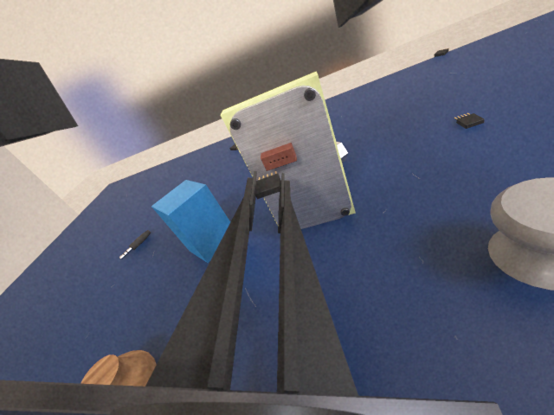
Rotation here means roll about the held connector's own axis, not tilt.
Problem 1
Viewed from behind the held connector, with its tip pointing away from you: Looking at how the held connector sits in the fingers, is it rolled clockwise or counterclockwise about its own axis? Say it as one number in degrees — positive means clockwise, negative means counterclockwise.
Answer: -25
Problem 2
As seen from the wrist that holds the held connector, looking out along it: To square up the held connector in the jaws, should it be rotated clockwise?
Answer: Yes
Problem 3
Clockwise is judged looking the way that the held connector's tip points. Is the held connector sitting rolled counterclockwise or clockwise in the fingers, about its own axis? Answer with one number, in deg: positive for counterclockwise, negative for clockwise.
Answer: 25
